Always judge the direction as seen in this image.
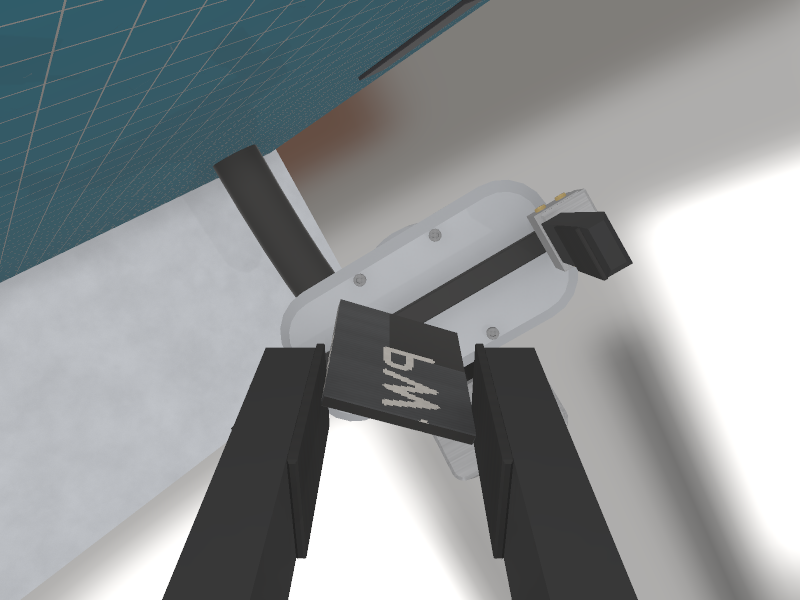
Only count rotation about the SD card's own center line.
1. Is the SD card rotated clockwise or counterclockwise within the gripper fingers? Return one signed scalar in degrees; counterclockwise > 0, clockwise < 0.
-18

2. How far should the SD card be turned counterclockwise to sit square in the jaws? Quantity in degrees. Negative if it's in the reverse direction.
18

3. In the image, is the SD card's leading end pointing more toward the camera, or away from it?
Away
